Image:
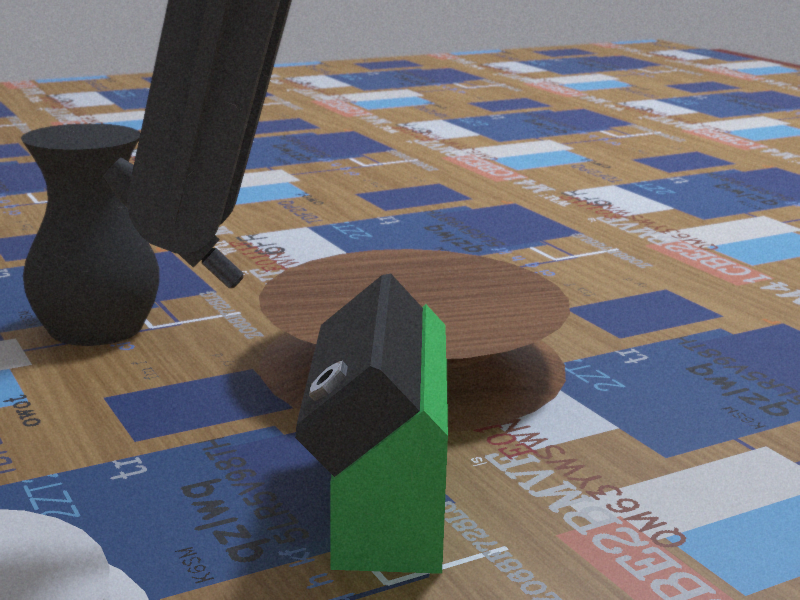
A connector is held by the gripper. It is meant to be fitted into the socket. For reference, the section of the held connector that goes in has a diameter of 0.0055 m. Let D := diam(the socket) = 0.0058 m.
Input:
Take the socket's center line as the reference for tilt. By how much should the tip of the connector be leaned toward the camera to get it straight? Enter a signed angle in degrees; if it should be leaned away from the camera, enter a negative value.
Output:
-5°

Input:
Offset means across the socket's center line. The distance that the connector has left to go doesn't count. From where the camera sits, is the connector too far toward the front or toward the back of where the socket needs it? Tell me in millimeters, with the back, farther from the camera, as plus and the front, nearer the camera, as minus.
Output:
+3.5 mm

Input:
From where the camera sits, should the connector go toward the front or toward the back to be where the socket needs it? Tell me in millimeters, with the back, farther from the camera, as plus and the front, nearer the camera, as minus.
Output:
-3.5 mm

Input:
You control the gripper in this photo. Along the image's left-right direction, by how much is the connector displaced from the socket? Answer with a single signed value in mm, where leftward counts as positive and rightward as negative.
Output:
-0.9 mm

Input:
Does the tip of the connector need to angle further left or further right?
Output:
Further left

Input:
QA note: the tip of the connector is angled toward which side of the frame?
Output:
Right
